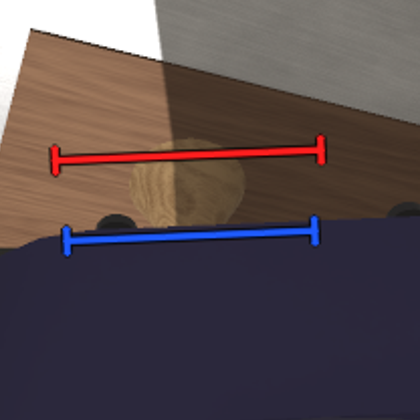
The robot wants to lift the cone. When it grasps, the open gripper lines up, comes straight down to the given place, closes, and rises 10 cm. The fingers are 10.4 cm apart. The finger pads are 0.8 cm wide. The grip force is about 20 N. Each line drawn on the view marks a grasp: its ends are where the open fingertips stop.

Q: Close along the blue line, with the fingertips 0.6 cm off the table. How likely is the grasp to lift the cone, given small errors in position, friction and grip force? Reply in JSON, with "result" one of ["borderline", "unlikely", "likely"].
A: {"result": "unlikely"}
